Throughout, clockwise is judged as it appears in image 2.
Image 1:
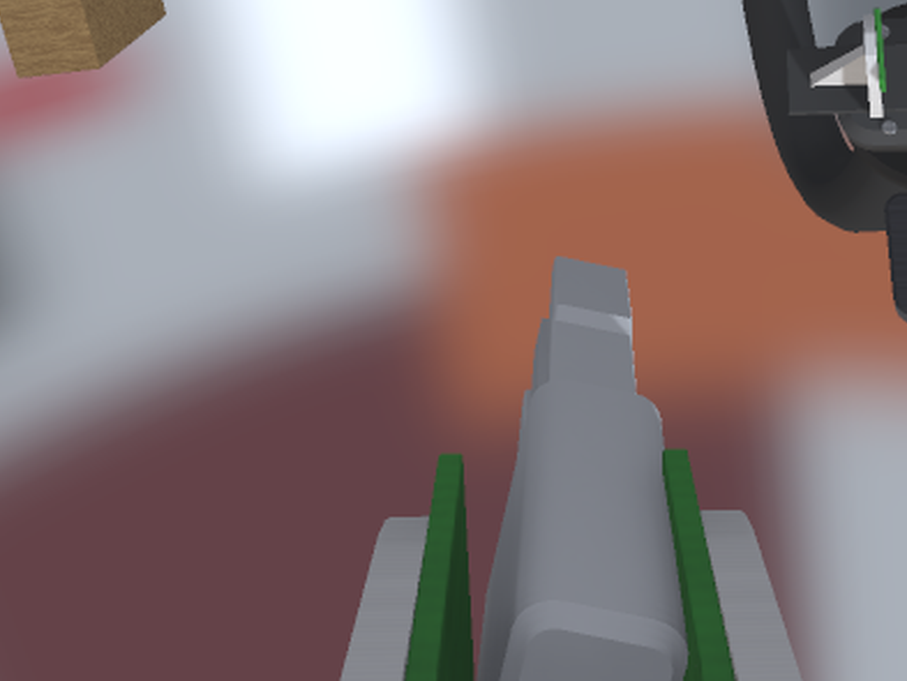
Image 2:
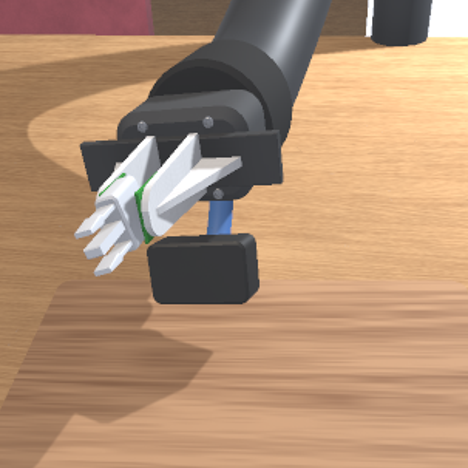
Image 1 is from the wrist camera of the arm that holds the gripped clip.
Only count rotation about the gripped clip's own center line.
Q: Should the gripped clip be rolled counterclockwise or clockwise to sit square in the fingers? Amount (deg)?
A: Clockwise, 13.0°

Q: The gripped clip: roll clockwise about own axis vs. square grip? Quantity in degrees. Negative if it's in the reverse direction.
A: -13.0
